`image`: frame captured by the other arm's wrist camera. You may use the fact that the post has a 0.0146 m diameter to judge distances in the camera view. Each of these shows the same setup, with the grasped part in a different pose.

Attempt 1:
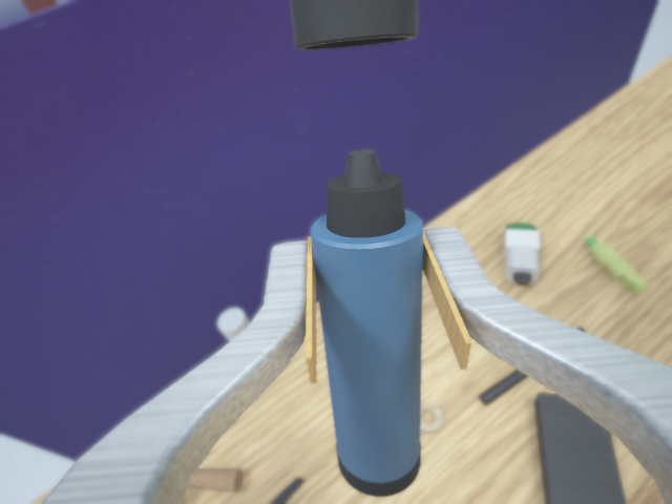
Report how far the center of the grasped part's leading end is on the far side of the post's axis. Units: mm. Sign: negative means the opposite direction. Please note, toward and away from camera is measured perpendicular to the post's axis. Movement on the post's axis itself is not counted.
0.0
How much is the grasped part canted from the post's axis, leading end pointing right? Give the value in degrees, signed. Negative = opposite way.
0
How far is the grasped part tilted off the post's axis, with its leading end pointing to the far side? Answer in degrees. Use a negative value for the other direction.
0

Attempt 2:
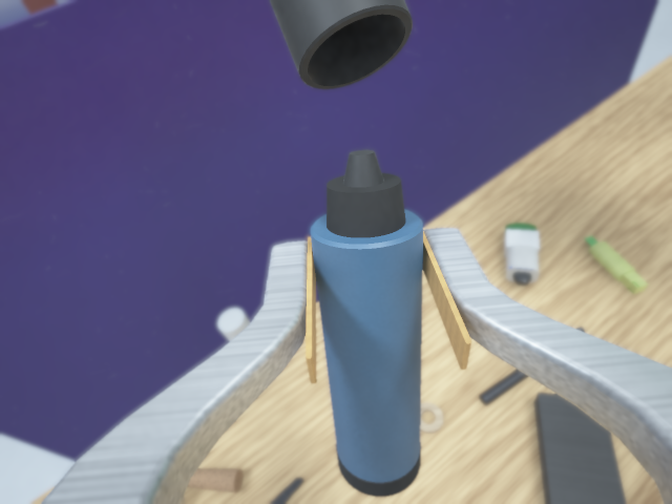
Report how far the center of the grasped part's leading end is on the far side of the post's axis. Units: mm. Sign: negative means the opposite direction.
-0.4
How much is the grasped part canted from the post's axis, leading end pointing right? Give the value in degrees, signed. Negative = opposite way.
19
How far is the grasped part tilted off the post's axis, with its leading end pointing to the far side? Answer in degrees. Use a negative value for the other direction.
-27

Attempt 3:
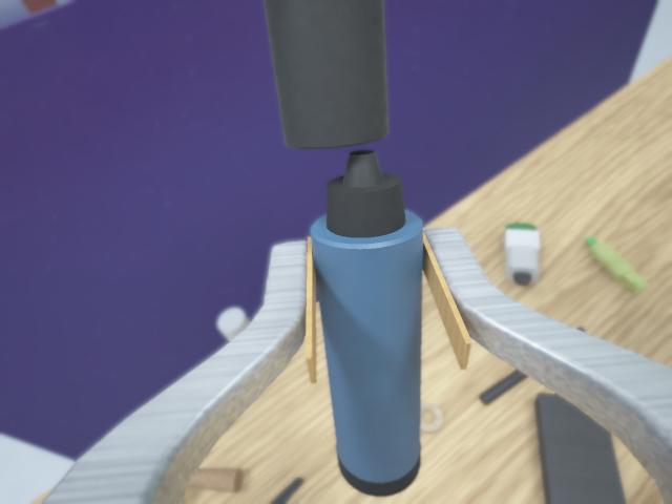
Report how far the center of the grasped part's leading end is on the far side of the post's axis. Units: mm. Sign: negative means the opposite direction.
4.1
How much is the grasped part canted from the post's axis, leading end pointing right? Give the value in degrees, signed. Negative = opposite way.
1
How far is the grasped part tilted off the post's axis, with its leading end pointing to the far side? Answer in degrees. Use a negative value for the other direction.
0

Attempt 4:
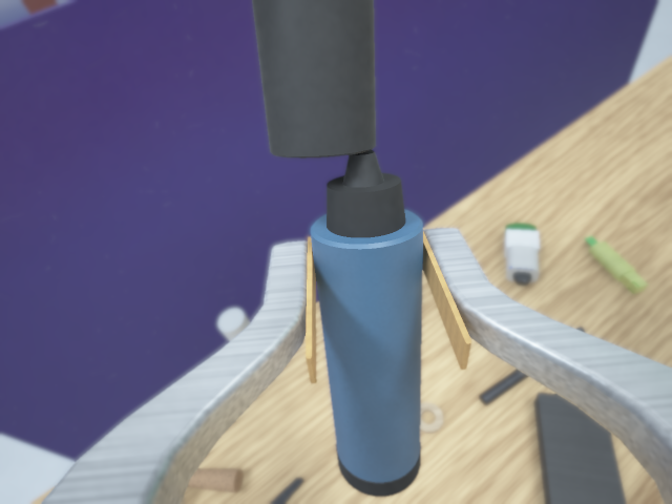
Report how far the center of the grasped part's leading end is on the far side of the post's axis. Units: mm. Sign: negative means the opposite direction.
2.2
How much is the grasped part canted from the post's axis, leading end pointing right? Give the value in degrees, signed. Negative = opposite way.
-2
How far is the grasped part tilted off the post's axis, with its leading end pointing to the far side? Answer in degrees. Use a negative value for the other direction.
-3

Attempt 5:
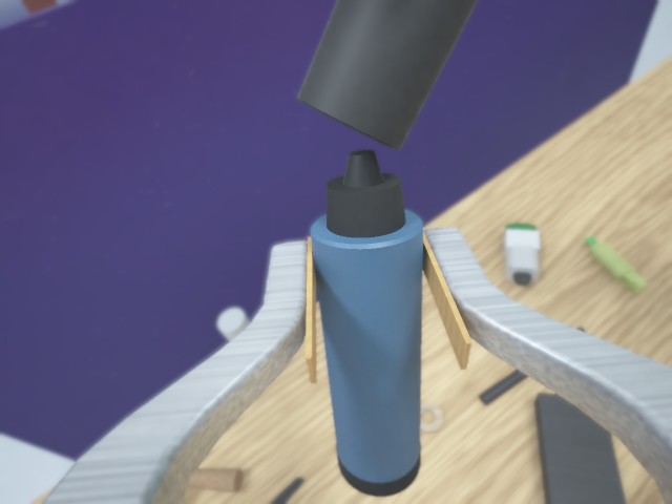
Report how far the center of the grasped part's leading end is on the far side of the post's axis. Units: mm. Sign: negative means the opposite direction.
-1.2
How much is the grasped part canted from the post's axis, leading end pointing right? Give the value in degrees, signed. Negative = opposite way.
-30
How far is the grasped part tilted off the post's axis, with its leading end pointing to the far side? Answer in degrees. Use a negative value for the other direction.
-6

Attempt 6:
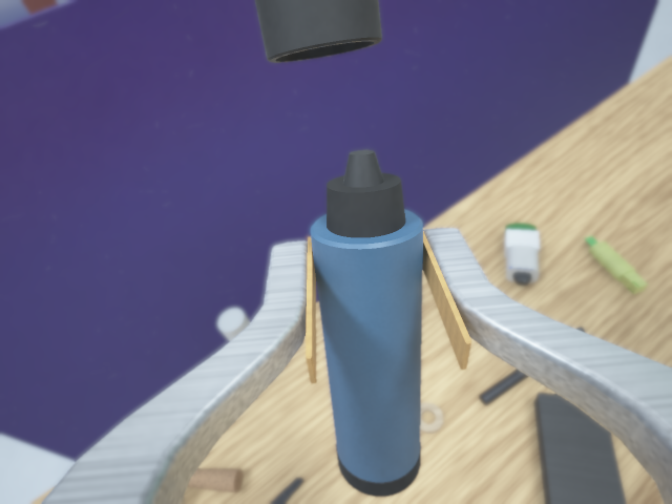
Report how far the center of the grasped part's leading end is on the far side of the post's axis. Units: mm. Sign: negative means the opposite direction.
2.6
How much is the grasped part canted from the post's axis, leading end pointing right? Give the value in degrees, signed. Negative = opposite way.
4
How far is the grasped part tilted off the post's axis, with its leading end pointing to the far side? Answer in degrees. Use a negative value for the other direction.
-3

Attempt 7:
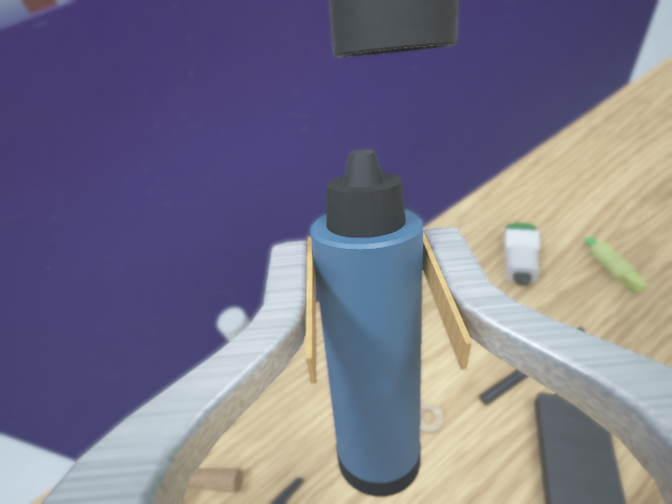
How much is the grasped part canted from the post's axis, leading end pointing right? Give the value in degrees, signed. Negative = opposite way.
0
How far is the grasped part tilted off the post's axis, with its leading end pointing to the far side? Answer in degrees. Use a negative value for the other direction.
0

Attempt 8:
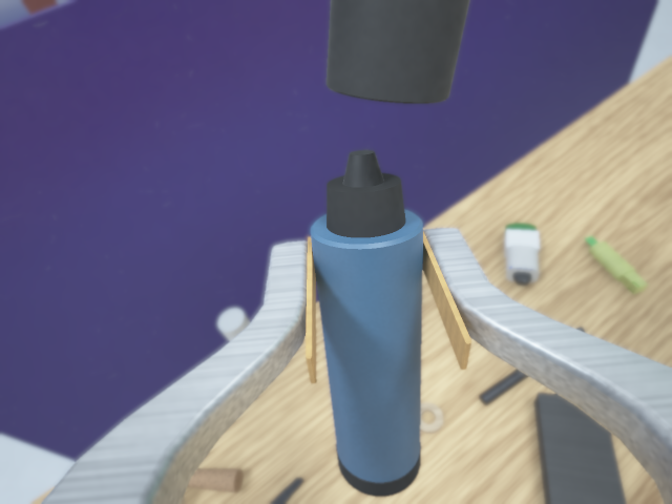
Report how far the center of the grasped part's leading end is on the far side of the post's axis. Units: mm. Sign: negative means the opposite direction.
-3.1
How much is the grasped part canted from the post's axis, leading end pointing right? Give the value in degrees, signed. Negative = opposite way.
-10
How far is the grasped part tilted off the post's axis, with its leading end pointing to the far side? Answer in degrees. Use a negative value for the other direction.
6
